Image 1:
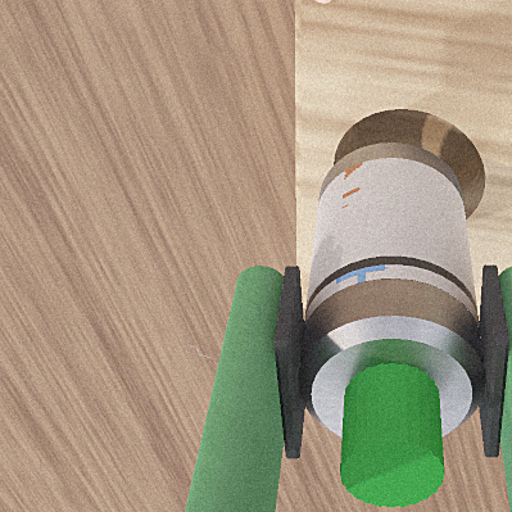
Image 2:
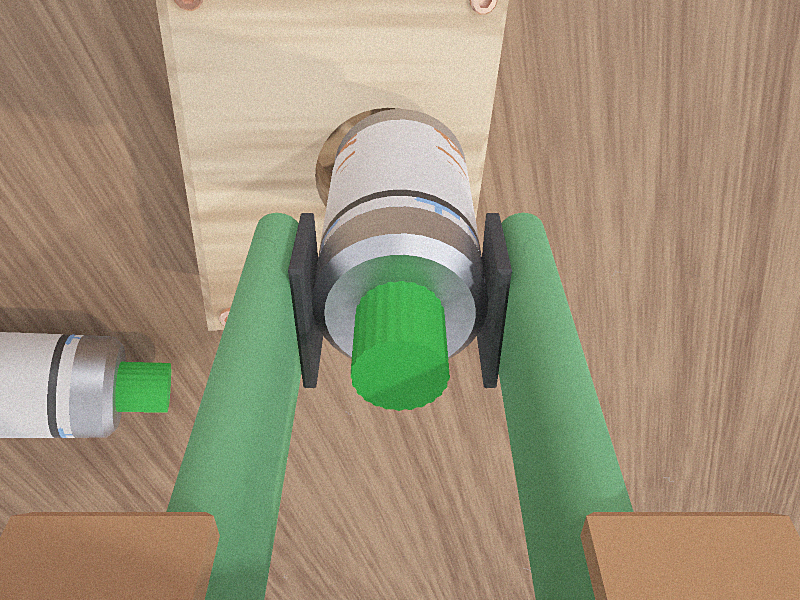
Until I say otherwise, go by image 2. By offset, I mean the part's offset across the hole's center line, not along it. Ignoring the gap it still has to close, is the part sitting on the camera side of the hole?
Yes

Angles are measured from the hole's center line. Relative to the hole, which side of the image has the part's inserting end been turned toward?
Right

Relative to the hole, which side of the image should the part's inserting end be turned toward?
Left

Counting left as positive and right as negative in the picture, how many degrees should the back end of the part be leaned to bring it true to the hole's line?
-10°

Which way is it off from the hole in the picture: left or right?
Right

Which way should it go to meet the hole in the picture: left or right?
Left
